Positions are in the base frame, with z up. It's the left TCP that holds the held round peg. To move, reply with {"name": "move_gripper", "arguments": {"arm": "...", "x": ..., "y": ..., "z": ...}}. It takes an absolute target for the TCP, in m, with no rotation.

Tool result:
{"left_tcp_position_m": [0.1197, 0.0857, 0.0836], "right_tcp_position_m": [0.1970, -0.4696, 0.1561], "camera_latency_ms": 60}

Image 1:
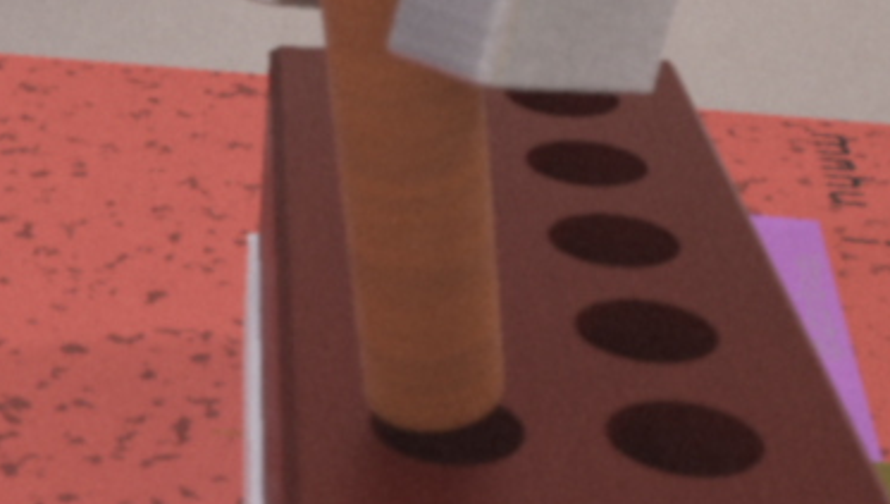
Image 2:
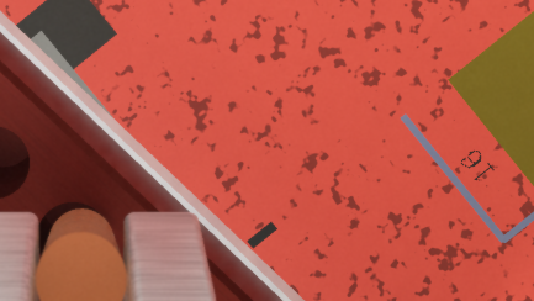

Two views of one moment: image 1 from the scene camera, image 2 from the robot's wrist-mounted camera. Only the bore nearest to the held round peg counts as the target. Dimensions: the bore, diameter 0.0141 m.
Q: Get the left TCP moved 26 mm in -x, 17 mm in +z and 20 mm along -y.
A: {"name": "move_gripper", "arguments": {"arm": "left", "x": 0.0937, "y": 0.0657, "z": 0.1006}}
